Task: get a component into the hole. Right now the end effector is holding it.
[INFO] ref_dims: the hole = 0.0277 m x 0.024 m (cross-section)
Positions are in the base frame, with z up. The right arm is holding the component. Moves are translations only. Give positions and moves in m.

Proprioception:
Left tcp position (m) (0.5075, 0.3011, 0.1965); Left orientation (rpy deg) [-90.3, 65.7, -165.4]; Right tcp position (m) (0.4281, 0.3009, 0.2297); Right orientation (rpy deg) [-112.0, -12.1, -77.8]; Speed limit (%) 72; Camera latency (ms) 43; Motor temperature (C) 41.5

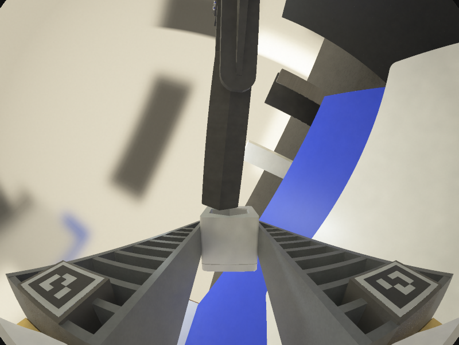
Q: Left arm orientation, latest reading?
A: [-90.3, 65.7, -165.4]
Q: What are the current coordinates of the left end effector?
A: (0.5075, 0.3011, 0.1965)
